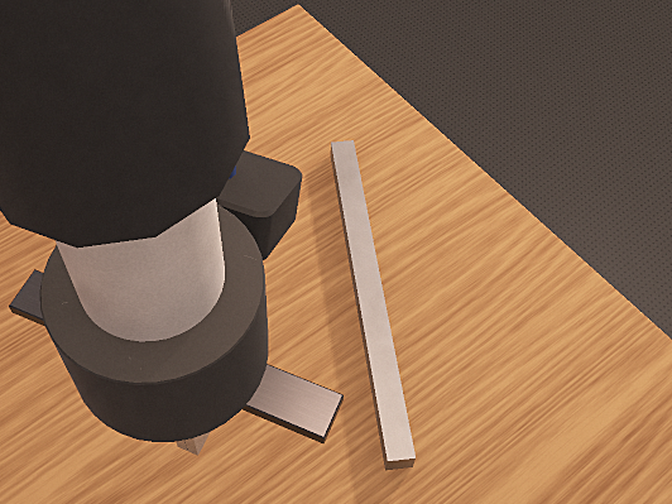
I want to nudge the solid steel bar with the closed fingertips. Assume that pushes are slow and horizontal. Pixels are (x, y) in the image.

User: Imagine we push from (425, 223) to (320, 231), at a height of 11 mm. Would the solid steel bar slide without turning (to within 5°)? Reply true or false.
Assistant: false
